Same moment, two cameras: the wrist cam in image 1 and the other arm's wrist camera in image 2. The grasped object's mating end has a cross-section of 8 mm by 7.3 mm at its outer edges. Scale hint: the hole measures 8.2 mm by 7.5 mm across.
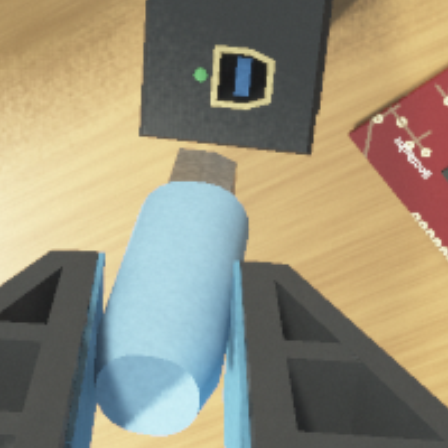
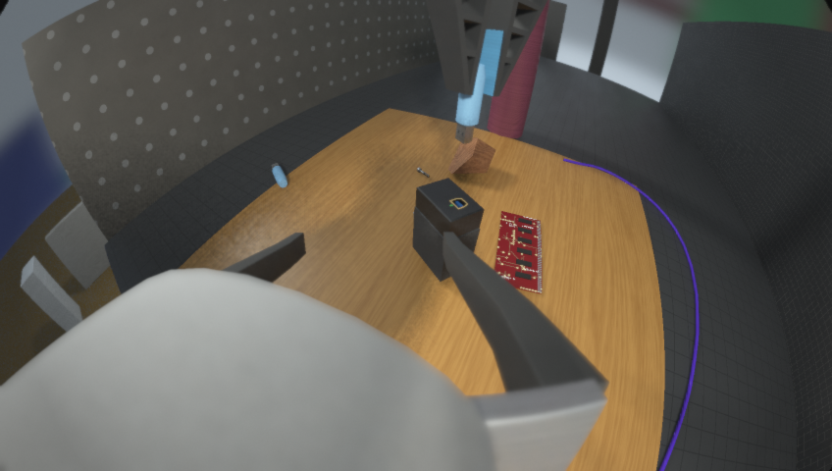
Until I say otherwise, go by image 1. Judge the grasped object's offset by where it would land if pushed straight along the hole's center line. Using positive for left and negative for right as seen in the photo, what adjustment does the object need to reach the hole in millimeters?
-1.3 mm

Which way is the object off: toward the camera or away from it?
Toward the camera, 4.0 mm.

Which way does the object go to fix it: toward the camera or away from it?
Away from the camera, 4.0 mm.
